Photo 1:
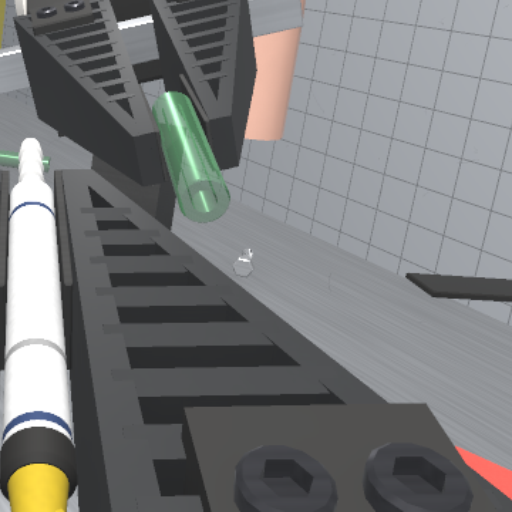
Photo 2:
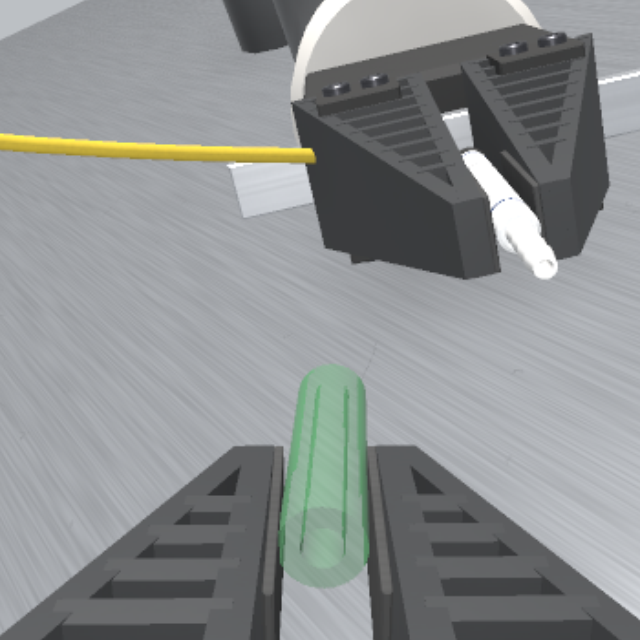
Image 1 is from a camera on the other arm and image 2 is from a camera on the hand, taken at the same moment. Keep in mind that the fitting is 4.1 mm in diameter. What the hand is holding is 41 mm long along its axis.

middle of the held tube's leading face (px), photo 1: (204, 201)
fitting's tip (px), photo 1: (30, 146)
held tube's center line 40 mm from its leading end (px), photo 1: (173, 112)
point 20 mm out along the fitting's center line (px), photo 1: (29, 104)
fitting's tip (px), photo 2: (545, 267)
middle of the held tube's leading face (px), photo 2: (332, 395)
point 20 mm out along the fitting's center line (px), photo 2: (581, 316)
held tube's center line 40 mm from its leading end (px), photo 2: (323, 541)
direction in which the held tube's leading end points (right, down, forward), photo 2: [0.00, -0.38, 0.93]
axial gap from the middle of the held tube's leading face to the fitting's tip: 0 mm
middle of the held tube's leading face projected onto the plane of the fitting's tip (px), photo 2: (332, 394)
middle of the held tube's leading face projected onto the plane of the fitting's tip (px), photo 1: (205, 202)
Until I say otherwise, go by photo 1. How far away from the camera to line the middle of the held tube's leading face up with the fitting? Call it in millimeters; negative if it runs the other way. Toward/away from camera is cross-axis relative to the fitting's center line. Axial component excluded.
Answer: -19
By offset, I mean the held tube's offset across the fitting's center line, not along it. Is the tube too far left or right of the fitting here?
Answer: right
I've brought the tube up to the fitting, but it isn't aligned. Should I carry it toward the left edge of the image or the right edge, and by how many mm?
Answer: The left edge, 27 mm
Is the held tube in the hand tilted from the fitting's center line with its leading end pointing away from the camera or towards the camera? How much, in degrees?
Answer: away, 1 deg
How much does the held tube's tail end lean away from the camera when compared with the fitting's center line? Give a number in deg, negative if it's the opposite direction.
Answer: -1
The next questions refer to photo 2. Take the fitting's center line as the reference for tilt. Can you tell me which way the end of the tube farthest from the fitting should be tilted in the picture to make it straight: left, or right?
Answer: Right
